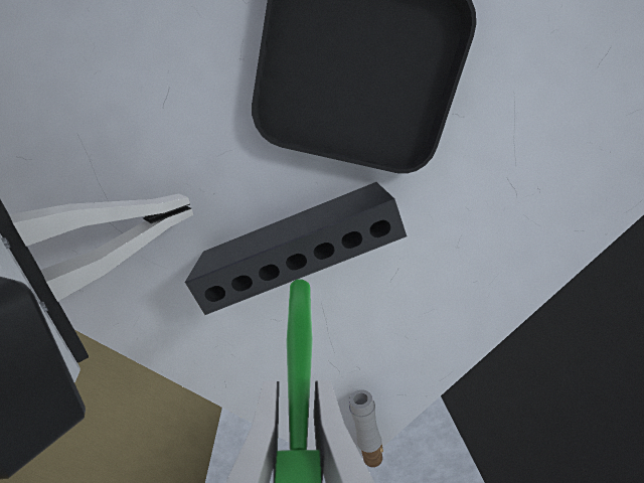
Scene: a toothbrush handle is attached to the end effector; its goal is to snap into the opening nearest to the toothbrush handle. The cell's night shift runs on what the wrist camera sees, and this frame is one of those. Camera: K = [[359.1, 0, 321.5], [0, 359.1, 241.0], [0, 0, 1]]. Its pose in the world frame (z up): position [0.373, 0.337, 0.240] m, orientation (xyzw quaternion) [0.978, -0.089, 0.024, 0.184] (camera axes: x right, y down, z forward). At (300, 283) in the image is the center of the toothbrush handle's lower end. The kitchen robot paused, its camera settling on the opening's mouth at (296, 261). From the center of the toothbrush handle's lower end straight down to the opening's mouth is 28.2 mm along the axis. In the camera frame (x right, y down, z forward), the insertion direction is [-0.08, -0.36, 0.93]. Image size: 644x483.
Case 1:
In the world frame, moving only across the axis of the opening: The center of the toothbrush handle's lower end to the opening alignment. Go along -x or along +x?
-x
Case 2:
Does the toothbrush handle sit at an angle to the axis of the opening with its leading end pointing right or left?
Right
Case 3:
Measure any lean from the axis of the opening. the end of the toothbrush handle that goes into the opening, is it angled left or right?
right
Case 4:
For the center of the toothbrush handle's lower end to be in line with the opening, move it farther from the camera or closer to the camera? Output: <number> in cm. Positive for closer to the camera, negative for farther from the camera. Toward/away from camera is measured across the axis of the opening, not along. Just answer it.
-0.06
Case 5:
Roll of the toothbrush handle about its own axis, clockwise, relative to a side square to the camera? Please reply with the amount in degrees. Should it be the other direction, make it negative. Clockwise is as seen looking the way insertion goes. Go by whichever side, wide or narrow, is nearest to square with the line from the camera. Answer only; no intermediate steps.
1
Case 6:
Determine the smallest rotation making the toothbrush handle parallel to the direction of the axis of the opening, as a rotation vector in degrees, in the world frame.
[0, 2, 0]
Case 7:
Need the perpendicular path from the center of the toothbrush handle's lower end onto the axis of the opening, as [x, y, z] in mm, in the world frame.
[-1.6, -0.4, 0.0]
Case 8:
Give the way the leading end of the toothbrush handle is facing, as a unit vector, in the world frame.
[0.03, 0.01, -1.00]
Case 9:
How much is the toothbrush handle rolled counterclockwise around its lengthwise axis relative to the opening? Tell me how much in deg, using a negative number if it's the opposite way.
-24
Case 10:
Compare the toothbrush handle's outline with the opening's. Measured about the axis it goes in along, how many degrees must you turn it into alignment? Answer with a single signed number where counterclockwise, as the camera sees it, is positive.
+24 degrees
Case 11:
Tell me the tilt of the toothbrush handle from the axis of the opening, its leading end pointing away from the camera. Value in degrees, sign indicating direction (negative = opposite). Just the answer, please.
-1
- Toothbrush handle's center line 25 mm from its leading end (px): (299, 309)
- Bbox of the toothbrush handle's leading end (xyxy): [294, 279, 306, 287]
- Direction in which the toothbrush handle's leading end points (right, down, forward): [-0.05, -0.37, 0.93]
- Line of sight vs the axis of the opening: 24 deg
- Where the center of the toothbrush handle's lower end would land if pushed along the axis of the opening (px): (298, 260)
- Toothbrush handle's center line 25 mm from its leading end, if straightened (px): (301, 309)
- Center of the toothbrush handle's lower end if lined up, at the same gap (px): (297, 284)
